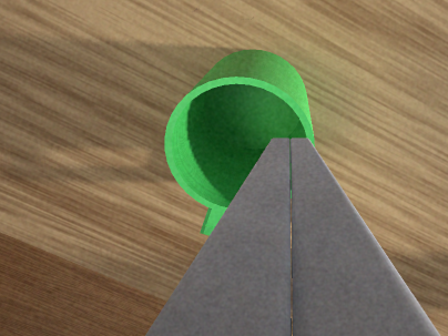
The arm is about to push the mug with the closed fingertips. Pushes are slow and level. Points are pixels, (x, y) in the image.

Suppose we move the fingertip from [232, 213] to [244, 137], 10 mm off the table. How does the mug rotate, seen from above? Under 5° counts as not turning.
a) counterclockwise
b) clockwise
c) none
c
